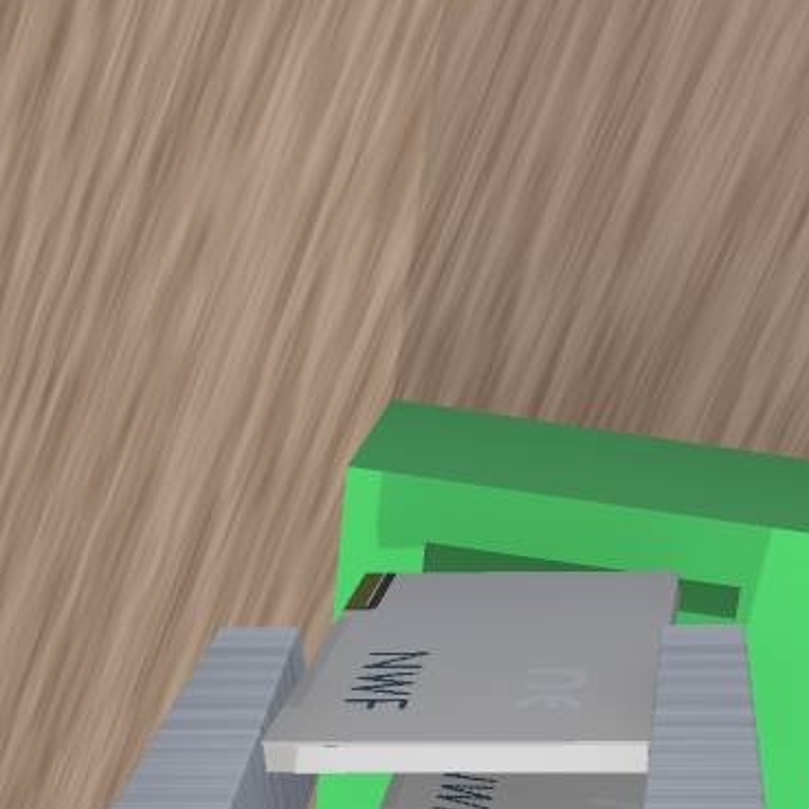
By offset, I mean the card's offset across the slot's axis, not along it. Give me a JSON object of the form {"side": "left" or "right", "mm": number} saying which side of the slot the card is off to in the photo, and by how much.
{"side": "left", "mm": 4}
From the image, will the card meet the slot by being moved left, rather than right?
No
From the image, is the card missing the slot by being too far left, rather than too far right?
Yes
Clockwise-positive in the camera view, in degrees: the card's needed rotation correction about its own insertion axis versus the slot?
10°
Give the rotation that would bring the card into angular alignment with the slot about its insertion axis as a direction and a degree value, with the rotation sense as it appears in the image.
clockwise 10 deg
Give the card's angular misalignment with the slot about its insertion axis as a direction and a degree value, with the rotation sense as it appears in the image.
anticlockwise 10 deg
